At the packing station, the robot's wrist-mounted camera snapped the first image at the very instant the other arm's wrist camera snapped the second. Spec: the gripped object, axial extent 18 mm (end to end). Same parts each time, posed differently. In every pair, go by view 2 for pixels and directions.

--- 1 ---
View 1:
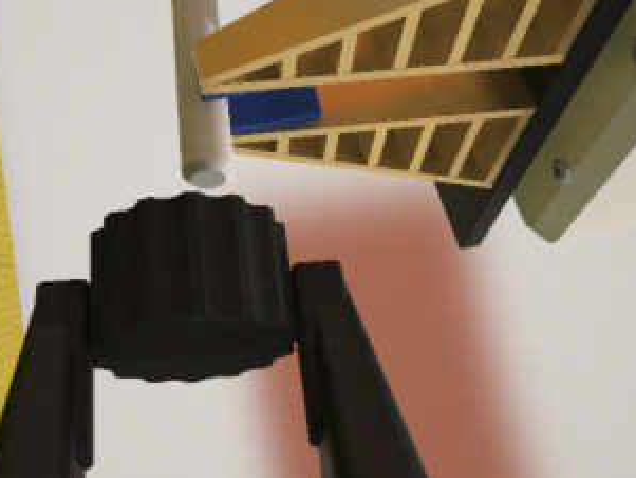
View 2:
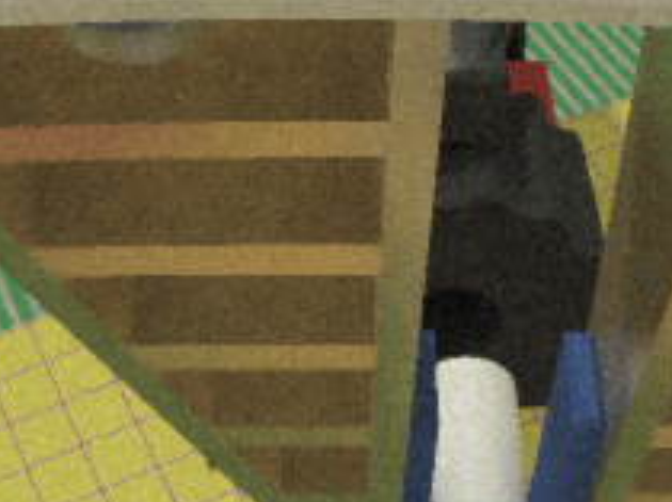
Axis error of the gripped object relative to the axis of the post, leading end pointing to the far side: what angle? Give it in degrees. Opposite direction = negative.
0
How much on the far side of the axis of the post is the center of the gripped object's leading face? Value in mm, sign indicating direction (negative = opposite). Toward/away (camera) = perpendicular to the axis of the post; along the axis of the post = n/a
3.6

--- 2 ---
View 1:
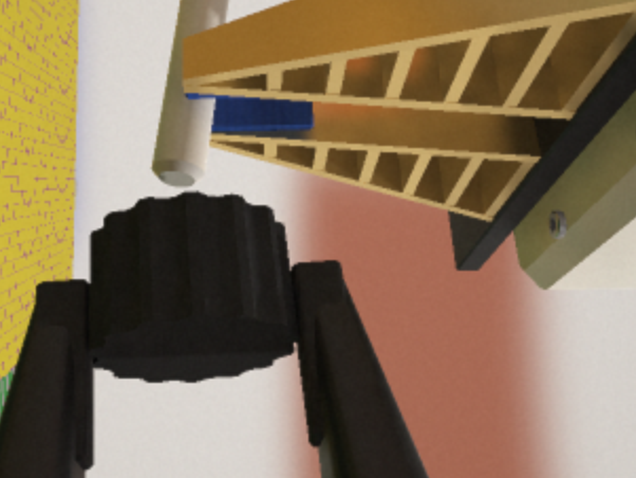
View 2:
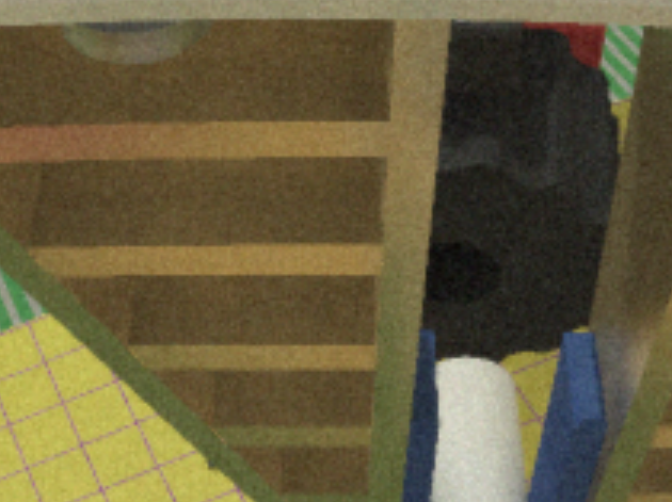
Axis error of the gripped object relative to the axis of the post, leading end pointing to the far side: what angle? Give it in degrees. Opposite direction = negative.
10
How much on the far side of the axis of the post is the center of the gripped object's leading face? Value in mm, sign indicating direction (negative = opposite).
-3.2

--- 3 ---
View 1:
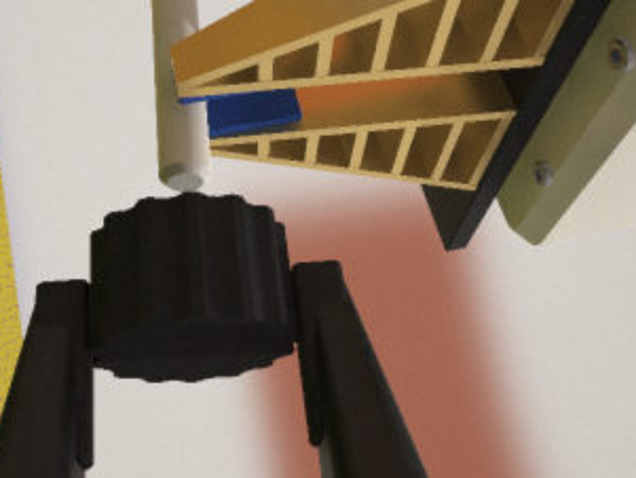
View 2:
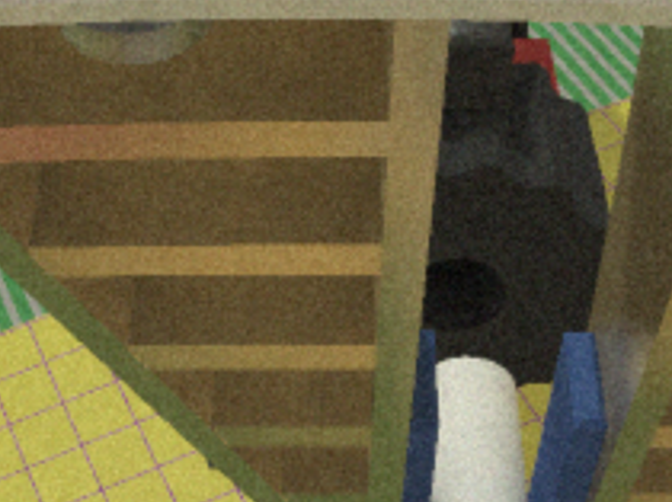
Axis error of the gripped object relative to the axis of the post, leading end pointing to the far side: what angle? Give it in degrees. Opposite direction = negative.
0
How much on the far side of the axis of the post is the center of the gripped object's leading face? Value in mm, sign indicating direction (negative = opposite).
0.0

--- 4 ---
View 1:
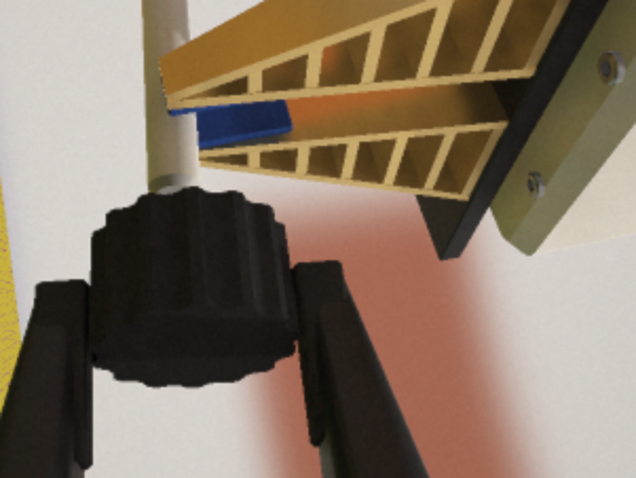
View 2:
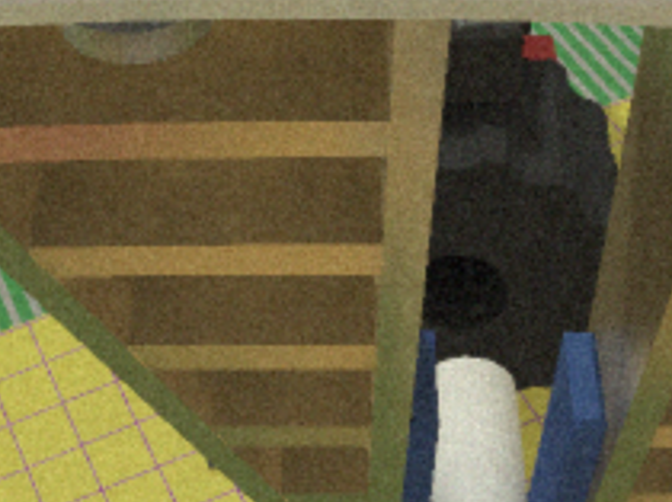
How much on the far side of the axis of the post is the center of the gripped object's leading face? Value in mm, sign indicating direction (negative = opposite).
-1.9

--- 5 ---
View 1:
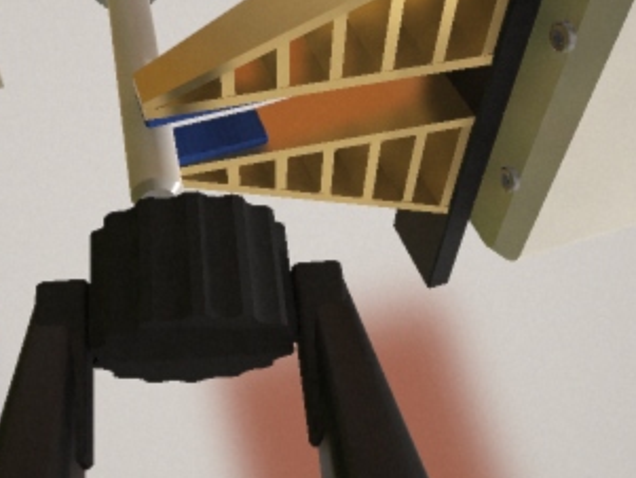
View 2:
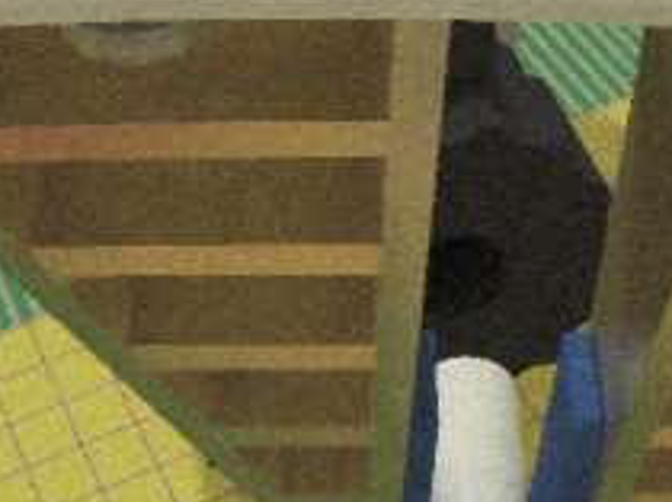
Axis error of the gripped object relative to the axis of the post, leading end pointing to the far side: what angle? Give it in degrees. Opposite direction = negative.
-4
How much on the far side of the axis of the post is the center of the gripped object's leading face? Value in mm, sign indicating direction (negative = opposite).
-3.7
